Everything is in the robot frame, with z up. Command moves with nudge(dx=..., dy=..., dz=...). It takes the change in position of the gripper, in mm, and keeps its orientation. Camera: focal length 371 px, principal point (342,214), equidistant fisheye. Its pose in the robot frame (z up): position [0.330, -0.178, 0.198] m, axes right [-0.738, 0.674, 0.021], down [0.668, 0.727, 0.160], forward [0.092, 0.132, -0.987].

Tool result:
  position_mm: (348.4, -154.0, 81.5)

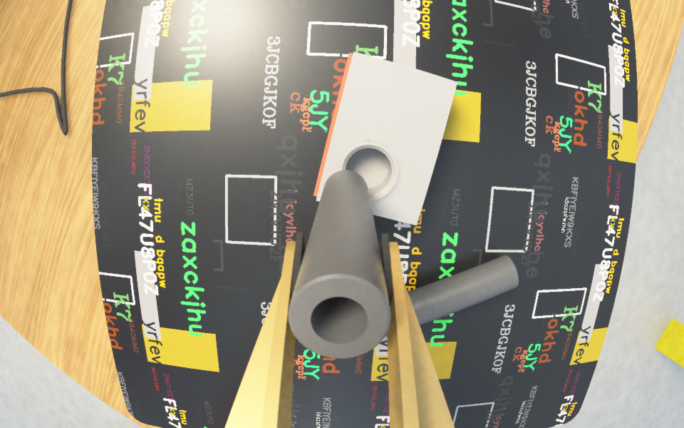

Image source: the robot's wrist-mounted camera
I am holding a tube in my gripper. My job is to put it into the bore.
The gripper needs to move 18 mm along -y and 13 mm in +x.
nudge(dx=13.0, dy=-18.0, dz=0.0)
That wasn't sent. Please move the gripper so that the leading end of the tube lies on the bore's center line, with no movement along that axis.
nudge(dx=-15.9, dy=2.0, dz=1.3)
